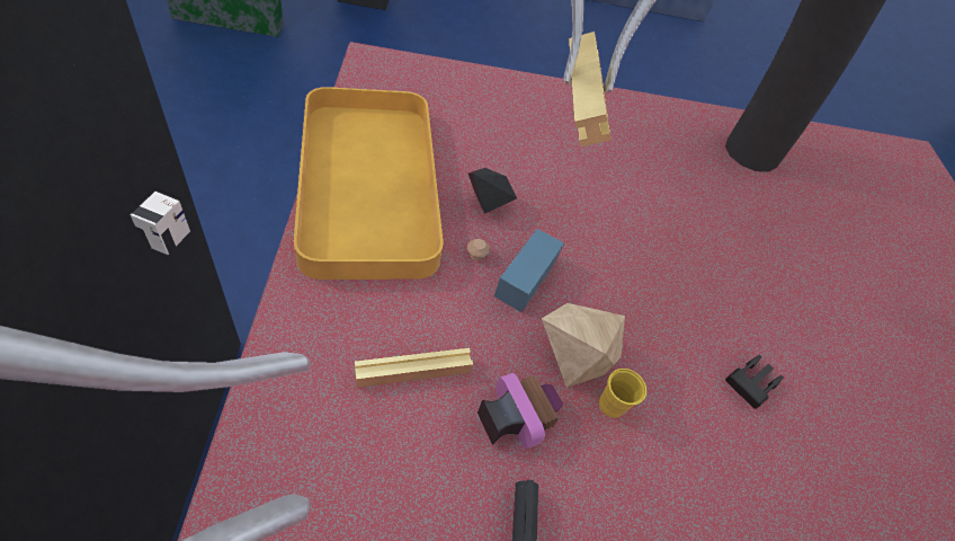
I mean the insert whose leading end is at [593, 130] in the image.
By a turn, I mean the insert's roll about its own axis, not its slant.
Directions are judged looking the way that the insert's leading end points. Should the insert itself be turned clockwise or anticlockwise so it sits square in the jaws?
Anticlockwise

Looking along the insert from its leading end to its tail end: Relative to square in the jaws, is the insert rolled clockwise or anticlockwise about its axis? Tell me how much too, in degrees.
Anticlockwise, 27.9°

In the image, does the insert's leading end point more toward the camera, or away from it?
Toward

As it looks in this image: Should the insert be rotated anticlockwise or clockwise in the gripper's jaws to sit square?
Clockwise
